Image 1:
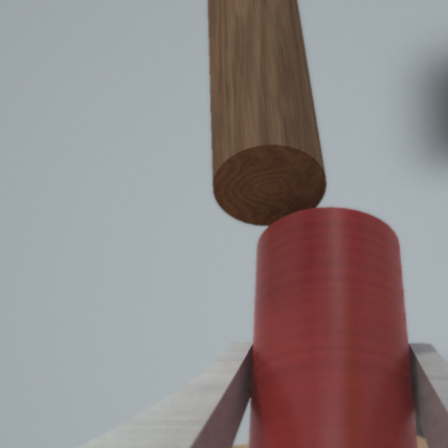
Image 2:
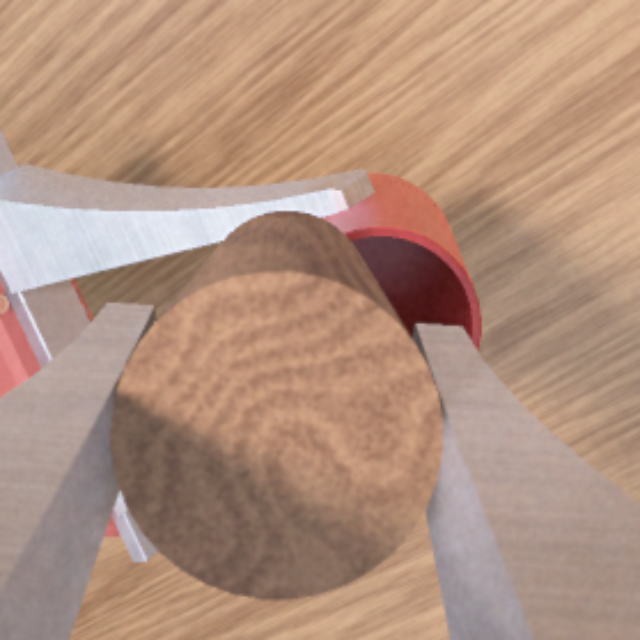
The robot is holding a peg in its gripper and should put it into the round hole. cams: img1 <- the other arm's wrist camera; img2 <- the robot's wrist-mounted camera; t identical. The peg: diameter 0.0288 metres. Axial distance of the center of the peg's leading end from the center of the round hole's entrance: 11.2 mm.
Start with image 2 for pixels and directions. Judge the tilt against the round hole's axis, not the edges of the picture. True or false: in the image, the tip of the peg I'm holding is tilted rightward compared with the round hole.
False
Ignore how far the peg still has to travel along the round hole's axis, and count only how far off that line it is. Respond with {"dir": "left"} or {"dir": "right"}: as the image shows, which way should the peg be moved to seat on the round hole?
{"dir": "right"}
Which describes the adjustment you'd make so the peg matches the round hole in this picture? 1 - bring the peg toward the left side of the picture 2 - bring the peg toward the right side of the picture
2
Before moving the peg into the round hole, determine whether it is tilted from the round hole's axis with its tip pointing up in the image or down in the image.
down
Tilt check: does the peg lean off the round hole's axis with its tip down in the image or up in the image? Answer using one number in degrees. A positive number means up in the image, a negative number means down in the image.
-7
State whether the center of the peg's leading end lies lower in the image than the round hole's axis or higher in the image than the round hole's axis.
higher
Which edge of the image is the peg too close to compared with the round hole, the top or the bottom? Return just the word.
top
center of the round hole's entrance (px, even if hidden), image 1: (328, 250)
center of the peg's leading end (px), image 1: (270, 188)
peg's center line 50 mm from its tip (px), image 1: (258, 66)
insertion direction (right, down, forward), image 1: [0.02, 0.87, -0.49]
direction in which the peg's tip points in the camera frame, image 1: [0.12, 0.83, -0.55]
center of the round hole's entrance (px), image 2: (379, 327)
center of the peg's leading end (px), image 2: (286, 292)
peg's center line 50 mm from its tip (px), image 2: (284, 327)
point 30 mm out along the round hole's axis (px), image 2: (383, 371)
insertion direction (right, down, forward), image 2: [0.02, -0.21, 0.98]
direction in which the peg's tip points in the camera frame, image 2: [-0.01, -0.09, 1.00]
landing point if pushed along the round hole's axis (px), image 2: (289, 279)
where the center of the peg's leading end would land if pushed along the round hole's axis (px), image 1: (269, 223)
